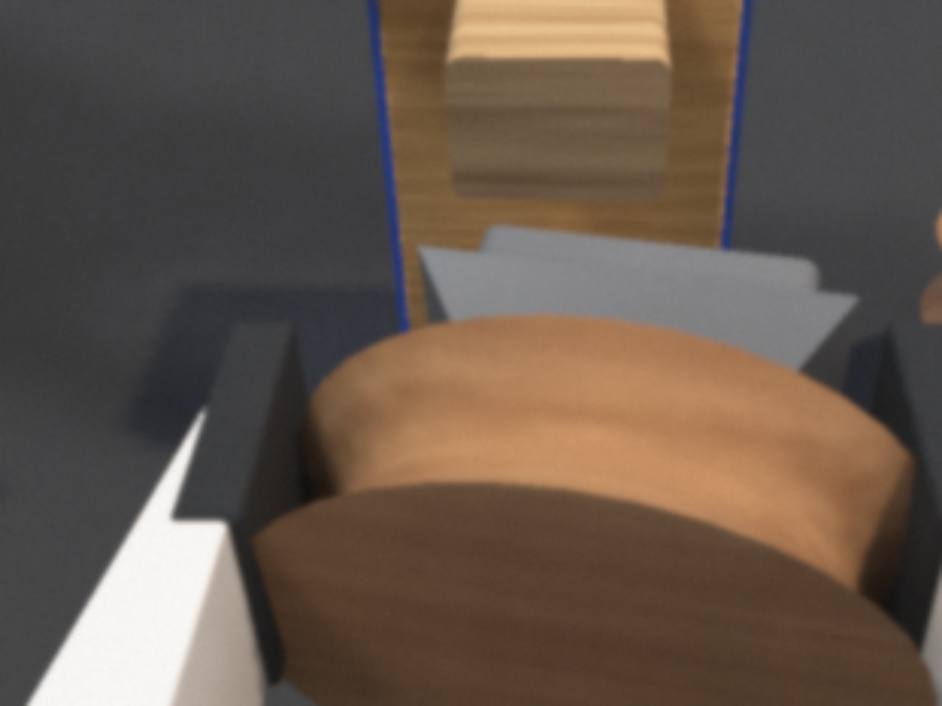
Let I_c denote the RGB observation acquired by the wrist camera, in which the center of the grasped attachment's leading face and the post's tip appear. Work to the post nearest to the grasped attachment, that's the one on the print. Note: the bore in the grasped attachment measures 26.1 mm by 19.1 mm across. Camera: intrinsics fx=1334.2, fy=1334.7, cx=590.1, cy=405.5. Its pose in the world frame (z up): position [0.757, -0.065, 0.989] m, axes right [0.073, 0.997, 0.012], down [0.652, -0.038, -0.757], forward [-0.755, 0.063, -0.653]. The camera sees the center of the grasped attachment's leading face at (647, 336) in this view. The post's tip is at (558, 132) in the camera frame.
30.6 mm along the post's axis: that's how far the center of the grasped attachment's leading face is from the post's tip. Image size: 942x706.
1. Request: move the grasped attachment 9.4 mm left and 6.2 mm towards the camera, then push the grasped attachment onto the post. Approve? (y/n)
No. Swing the grasped attachment's back end 11 deg right and 6 deg towards the camera, pivoting on its leading end. Then make that move, and slide it straight on.

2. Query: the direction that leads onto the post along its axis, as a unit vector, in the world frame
[-1.00, 0.07, 0.00]

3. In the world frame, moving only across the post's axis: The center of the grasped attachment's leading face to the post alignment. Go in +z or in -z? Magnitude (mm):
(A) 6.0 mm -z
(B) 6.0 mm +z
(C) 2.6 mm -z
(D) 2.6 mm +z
B

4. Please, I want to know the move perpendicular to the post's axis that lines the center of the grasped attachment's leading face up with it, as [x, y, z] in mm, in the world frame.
[-0.7, -9.5, 6.0]

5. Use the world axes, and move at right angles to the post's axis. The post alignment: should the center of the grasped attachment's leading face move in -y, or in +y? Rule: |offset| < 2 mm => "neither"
-y

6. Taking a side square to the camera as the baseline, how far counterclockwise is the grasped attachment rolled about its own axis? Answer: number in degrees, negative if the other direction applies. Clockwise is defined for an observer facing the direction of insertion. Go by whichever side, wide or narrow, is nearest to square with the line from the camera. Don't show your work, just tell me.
8

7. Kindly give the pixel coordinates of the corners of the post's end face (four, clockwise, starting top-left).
(442, 56), (672, 58), (664, 202), (452, 199)

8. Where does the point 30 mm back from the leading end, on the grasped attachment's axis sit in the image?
(593, 576)

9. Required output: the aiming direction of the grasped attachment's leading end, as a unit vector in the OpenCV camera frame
[0.18, -0.72, 0.67]

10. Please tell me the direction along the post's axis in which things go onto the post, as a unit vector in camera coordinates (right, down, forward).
[0.00, -0.65, 0.76]

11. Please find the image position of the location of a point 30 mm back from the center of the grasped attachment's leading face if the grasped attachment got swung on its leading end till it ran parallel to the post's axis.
(658, 555)

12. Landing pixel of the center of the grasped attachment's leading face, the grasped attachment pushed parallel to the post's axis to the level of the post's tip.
(638, 178)
